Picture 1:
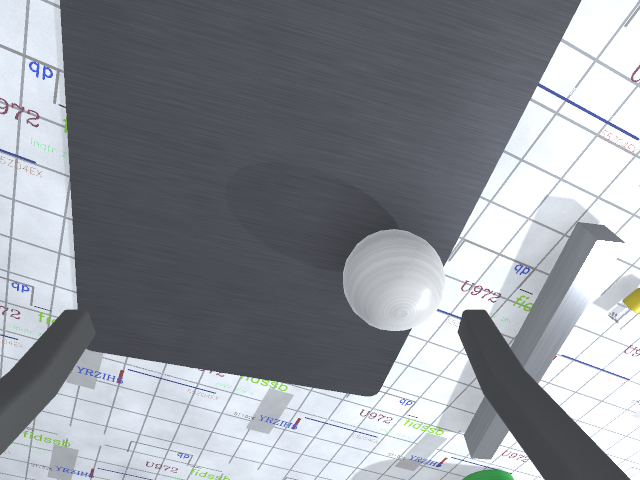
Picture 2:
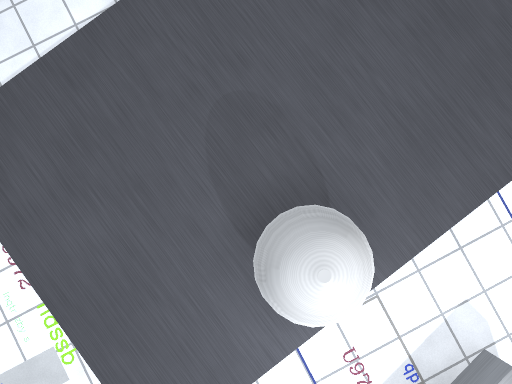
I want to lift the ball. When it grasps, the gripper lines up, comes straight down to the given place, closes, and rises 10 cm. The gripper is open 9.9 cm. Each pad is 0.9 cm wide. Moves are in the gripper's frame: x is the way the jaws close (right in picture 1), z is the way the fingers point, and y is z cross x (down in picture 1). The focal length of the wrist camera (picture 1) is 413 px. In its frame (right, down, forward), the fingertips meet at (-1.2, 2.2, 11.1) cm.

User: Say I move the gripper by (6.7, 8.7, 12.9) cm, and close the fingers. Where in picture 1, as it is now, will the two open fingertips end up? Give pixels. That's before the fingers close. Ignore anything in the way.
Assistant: (326, 283) and (478, 283)

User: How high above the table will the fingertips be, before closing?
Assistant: 4.2 cm

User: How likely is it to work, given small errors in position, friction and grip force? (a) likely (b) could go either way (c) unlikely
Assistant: a

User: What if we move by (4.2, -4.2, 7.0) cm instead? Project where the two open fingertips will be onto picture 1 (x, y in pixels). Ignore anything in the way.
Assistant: (265, 99) and (539, 101)

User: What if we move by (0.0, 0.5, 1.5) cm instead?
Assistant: (120, 300) and (441, 300)

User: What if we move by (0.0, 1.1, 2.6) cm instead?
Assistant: (137, 291) and (430, 291)

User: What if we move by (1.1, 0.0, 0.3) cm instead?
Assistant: (136, 313) and (494, 313)
